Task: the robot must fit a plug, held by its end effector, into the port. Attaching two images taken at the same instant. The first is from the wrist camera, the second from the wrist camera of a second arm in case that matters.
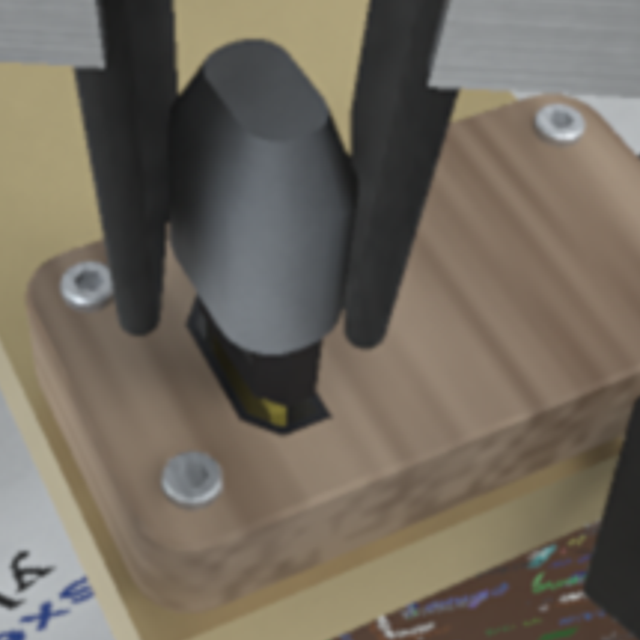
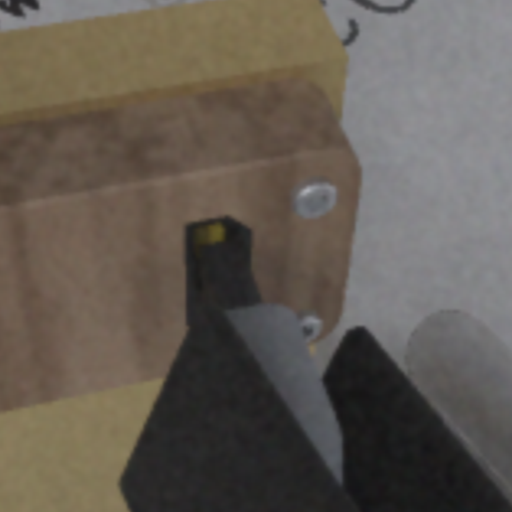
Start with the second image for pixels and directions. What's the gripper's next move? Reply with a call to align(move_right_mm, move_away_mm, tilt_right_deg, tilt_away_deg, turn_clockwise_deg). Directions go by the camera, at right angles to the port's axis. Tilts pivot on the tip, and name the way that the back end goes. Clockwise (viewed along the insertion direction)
align(0.0, 0.1, 0, 0, 2)
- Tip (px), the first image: (250, 344)
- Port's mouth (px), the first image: (249, 357)
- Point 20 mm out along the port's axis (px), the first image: (259, 194)
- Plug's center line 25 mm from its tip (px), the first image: (263, 127)
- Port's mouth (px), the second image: (218, 270)
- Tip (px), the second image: (222, 283)
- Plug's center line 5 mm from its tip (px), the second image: (235, 321)
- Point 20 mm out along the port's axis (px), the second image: (273, 433)
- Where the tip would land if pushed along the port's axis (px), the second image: (218, 270)
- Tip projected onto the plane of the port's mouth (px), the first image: (249, 357)
